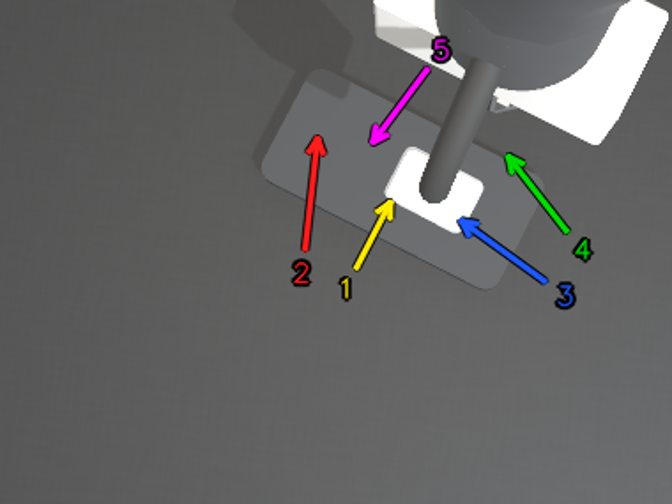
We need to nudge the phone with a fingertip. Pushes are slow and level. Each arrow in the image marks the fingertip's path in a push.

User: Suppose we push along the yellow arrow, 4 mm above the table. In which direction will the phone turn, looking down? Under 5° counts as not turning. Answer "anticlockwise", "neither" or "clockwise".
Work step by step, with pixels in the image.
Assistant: The push goes from (356, 267) to (390, 202).
In the image, it goes mostly up.
The center of mass is at (402, 179).
The push's line passes through the center of mass.
Pushing up, through the center of mass, slides it with almost no turn.
Answer: neither
